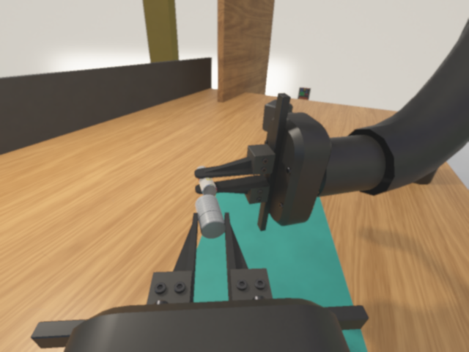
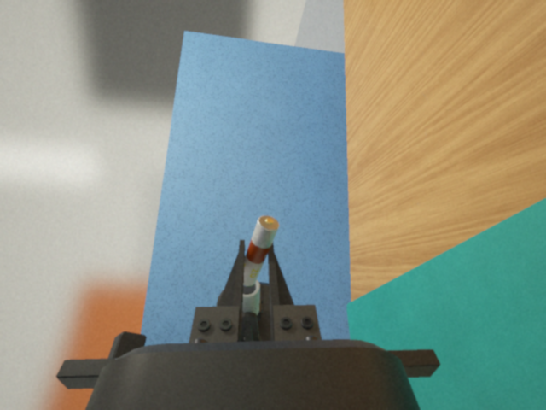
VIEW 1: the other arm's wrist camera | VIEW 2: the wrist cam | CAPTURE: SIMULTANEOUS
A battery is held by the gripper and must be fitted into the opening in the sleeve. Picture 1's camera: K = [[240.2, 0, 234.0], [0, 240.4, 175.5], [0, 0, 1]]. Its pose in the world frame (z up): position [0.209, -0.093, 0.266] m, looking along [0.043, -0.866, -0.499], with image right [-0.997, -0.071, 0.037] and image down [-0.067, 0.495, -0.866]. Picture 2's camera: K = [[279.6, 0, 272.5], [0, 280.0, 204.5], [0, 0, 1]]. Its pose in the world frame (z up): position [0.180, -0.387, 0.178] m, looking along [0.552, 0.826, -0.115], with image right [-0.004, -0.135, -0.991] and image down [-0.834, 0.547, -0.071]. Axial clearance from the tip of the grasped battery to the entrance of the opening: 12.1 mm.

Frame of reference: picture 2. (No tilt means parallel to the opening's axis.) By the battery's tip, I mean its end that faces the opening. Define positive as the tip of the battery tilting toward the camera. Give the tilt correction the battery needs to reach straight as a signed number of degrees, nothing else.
2
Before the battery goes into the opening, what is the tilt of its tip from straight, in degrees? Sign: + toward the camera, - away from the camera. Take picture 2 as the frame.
-2°
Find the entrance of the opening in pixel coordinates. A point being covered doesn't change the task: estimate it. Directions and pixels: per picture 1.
(206, 203)
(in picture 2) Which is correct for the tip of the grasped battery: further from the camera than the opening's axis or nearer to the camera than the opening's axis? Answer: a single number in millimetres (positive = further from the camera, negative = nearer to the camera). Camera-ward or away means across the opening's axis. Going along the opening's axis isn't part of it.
-4.5
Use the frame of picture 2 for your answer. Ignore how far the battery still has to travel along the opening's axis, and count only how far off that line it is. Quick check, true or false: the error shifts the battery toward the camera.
True
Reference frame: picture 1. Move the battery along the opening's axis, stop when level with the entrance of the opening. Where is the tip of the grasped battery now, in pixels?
(213, 202)
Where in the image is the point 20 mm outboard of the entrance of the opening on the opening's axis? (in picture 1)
(201, 185)
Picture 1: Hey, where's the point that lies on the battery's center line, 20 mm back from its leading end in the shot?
(205, 181)
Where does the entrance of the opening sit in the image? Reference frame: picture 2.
(247, 286)
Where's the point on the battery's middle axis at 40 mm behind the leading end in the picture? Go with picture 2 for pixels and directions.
(266, 228)
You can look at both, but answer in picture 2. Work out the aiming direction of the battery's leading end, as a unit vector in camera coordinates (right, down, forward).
[-0.29, 0.76, 0.58]
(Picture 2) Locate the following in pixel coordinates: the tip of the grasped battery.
(246, 279)
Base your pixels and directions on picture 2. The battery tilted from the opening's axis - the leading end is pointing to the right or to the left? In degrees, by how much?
left, 15°
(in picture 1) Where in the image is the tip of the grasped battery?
(209, 191)
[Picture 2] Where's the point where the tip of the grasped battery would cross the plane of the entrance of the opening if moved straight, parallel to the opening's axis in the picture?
(247, 292)
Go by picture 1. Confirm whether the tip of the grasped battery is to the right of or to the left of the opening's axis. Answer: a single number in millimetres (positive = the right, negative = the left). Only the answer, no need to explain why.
4.3
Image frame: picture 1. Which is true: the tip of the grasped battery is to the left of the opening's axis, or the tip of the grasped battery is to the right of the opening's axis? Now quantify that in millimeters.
right, 4.3 mm
